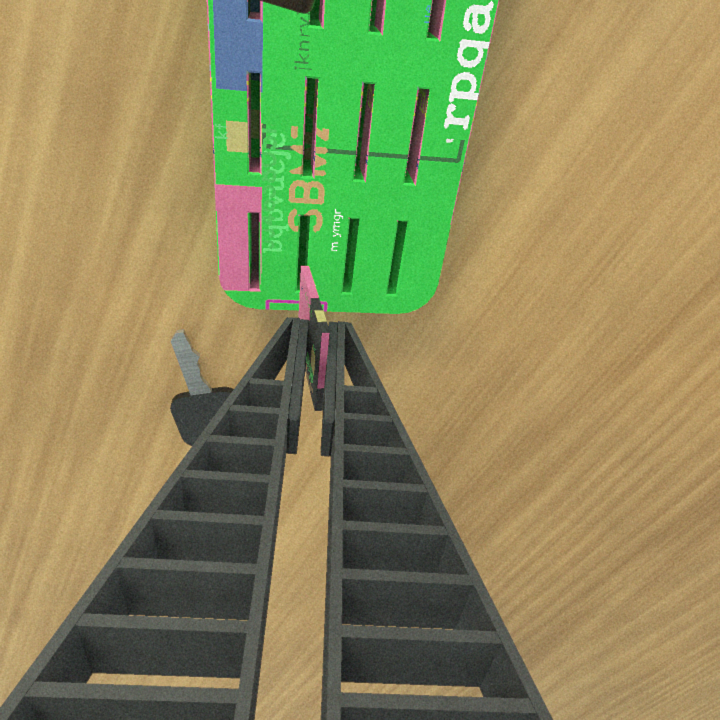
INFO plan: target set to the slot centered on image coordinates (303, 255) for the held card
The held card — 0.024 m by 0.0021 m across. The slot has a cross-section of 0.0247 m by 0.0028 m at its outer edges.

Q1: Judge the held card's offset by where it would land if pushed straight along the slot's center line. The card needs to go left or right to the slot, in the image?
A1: Right
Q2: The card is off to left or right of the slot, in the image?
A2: Left
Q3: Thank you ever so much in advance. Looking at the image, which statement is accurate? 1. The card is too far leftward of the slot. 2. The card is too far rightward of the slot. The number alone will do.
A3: 1
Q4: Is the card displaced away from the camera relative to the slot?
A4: Yes
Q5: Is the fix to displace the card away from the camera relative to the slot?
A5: No
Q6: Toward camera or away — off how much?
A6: 6.3 mm away from the camera.
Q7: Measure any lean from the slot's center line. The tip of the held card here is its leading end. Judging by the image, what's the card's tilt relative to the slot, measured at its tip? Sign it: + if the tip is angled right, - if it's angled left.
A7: -7°
